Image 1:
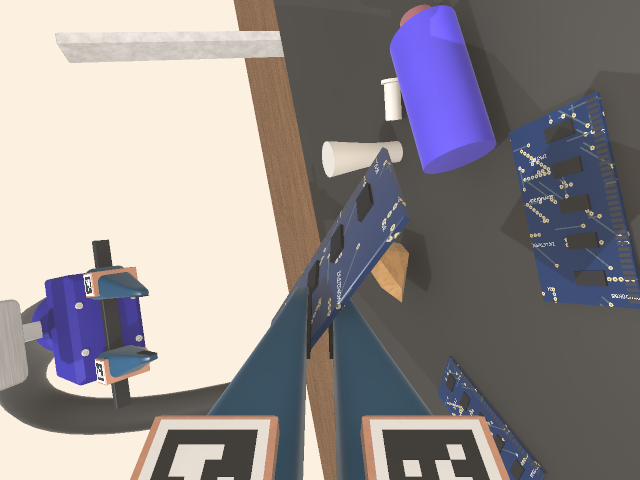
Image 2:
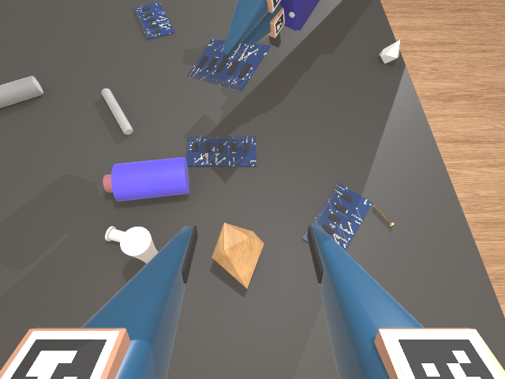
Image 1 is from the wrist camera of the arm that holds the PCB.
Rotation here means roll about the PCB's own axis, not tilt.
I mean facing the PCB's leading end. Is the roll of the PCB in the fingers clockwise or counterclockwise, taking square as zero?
counterclockwise
